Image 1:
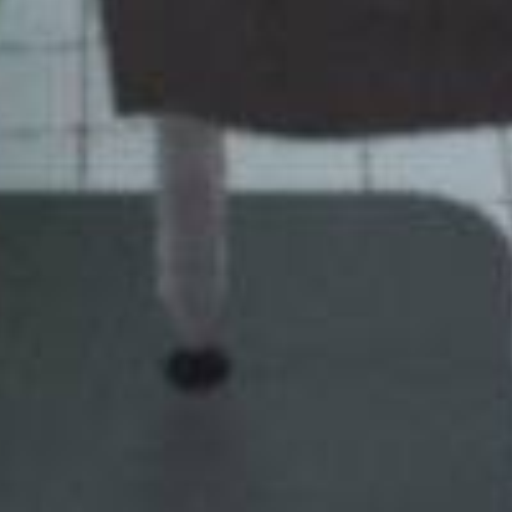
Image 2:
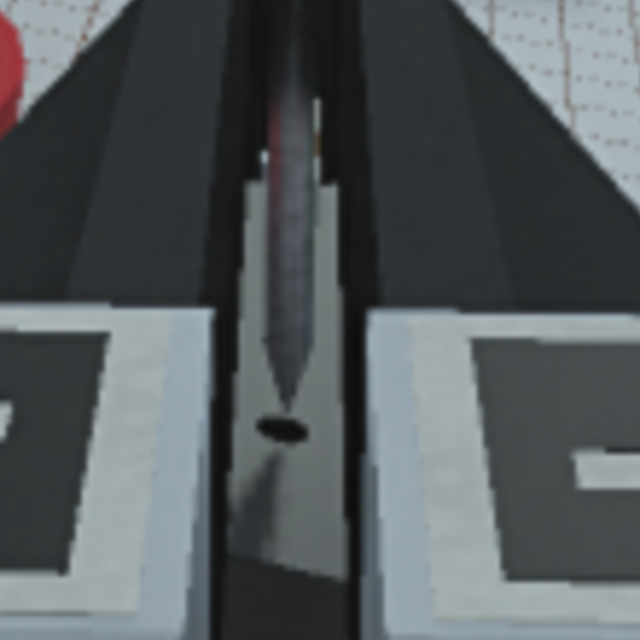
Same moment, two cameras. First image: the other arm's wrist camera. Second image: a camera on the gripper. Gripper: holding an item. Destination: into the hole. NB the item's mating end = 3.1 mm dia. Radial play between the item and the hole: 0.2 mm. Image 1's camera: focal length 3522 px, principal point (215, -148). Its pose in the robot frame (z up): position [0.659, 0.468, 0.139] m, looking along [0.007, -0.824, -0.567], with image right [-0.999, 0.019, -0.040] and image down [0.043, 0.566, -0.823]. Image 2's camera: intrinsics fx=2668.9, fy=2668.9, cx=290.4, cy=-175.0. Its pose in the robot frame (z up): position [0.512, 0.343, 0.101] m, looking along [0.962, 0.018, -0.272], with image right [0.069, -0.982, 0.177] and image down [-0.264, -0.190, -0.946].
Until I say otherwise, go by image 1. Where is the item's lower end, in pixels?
(196, 347)
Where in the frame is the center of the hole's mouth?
(197, 368)
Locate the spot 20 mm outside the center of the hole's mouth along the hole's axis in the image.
(179, 45)
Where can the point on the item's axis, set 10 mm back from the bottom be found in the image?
(190, 214)
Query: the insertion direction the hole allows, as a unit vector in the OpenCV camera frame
[0.04, 0.82, 0.57]
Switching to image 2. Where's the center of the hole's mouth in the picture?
(282, 429)
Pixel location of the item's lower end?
(286, 410)
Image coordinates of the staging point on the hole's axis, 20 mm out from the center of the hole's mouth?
(341, 136)
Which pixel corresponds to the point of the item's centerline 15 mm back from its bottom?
(291, 187)
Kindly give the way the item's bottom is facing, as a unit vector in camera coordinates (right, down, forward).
[-0.02, 0.96, 0.28]
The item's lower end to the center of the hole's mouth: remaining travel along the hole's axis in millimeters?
1.4 mm
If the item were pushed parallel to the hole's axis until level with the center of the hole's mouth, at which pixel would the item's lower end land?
(282, 429)
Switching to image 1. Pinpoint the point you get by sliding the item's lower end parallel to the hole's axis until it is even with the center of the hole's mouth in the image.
(197, 368)
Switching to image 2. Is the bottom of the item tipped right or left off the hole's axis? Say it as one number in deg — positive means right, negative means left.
9
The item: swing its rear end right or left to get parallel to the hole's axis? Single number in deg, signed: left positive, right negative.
-9
